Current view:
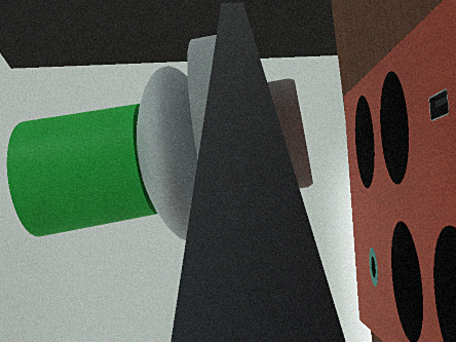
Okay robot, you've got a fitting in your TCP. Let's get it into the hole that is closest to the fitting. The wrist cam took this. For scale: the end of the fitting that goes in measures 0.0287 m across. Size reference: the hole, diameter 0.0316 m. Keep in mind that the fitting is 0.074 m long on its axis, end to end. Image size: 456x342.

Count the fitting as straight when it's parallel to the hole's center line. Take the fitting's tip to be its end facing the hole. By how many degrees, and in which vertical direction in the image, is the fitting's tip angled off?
8° up

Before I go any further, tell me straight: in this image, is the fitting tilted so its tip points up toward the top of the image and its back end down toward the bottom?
Yes

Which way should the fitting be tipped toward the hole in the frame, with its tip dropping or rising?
dropping

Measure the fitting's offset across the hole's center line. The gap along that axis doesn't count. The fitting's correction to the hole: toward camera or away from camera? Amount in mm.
Away from camera, 12.3 mm.

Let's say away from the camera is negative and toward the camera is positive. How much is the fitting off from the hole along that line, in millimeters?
+12.3 mm

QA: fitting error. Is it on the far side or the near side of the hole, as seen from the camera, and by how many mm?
Near side, 12.3 mm

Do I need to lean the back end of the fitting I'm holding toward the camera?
Yes.
